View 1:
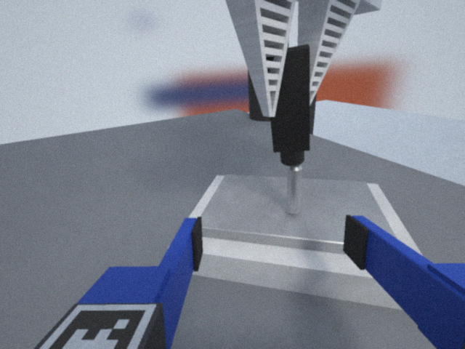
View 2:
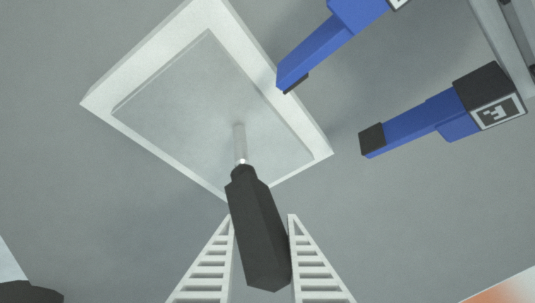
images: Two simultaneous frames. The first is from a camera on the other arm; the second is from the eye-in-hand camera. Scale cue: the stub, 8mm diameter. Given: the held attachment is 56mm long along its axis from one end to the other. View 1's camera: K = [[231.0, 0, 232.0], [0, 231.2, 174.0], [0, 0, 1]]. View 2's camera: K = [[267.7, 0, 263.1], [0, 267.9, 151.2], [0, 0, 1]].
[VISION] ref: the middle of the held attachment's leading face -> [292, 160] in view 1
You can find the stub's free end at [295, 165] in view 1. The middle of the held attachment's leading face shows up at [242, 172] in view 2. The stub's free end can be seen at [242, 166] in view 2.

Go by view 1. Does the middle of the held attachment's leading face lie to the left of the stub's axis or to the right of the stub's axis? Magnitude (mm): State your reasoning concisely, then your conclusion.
Leading end at [292, 160], stub at [295, 165]
Gap along the axis ≈ 2.6 mm
Pushed straight on, it lands at [292, 164]
Its miss has a component of 3.0 px to the left
Scale that way ≈ 1.82 px/mm
Offset = 3.0 / 1.82 = 1.6 mm
=> left, 1.6 mm
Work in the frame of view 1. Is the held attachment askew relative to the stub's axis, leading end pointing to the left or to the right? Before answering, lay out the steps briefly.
Leading end at [292, 160]
50 mm back along its center line: [287, 65]
If it were straight, that would be at [297, 62]
The difference has a component of 9.4 px to the left
At about 2.24 px/mm, that's 9.4 / 2.24 = 4.2 mm
Its back end leans asin(4.2 / 50) = 5° that way, so its leading end points to the right
=> right
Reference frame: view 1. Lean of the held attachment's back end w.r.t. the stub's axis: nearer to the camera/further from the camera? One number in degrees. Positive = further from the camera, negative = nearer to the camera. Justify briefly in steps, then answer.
If it were straight, the held attachment would be seen about 67° from end-on
It's seen about 59° from end-on
Its back end leans 67 - 59 = 8° nearer to the camera, so its leading end points further from the camera
=> -8
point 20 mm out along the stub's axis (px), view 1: [297, 130]
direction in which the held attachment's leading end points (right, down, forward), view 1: [0.18, 0.83, 0.53]
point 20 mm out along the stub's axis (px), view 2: [244, 197]
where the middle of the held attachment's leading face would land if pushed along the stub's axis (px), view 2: [242, 169]
